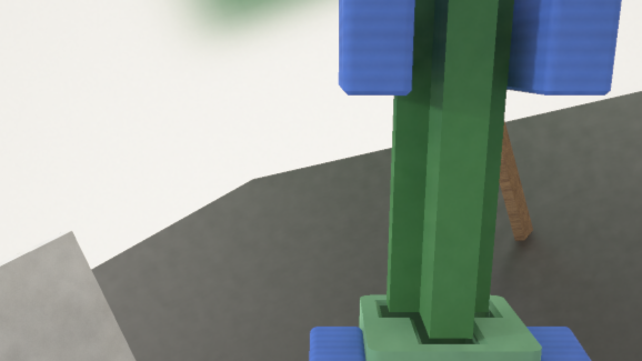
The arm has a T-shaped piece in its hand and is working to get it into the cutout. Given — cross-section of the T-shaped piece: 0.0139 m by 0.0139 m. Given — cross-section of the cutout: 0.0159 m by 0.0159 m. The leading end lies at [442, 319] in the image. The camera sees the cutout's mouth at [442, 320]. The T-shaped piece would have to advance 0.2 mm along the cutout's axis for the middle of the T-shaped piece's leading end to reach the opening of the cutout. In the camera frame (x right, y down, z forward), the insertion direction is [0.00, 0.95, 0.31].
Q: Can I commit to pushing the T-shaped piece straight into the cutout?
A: Yes. It's lined up and straight, so guide it straight in.

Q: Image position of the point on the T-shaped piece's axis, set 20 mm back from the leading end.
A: [451, 172]

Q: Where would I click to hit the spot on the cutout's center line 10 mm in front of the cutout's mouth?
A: [446, 249]

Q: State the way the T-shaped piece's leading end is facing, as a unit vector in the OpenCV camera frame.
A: [0.00, 0.95, 0.31]

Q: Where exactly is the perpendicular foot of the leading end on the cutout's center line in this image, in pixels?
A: [442, 319]

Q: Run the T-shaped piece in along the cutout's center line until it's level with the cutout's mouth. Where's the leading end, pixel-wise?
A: [441, 320]

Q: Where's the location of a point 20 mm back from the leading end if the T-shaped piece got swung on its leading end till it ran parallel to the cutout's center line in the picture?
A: [450, 172]
